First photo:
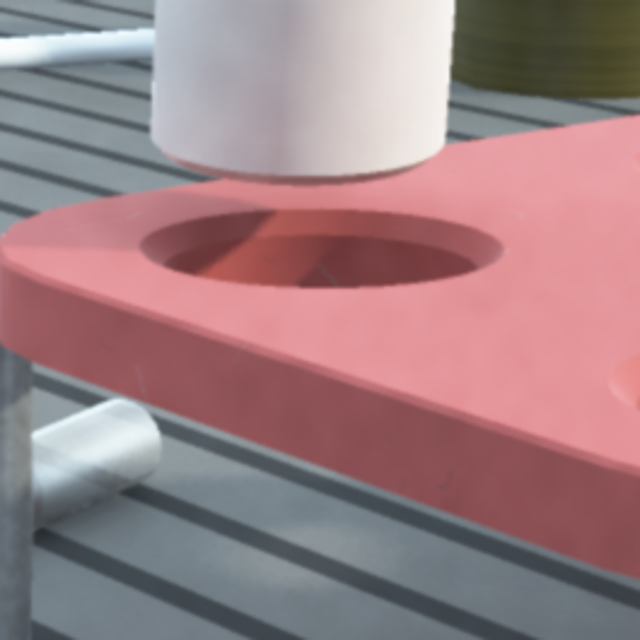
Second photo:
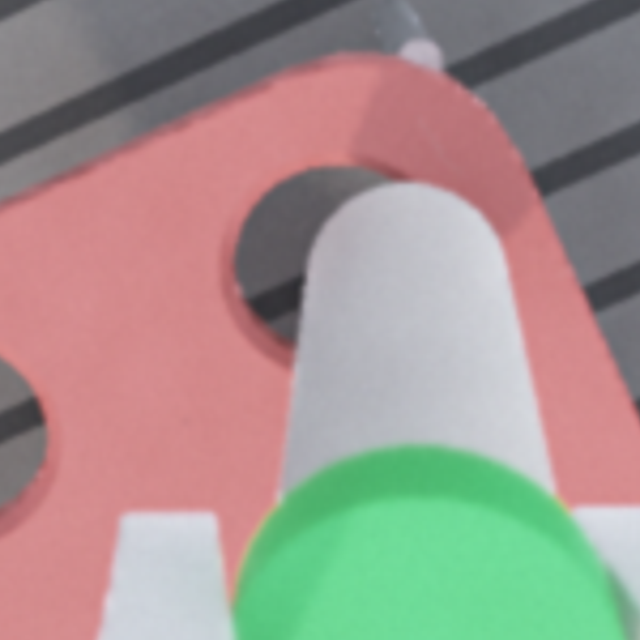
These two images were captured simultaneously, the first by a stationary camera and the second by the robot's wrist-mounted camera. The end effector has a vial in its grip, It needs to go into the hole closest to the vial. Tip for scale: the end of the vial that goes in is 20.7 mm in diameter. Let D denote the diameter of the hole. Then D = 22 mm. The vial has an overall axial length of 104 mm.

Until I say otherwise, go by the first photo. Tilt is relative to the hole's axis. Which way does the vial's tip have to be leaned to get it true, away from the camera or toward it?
Toward

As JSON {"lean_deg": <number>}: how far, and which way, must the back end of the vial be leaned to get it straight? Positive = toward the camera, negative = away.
{"lean_deg": -4}

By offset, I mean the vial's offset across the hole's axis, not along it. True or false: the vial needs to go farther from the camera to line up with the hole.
False

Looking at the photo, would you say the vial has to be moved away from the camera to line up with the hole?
No

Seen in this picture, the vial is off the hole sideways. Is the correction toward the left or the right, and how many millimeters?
Toward the right, 2 mm

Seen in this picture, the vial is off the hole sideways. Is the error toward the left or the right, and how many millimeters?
Toward the left, 2 mm
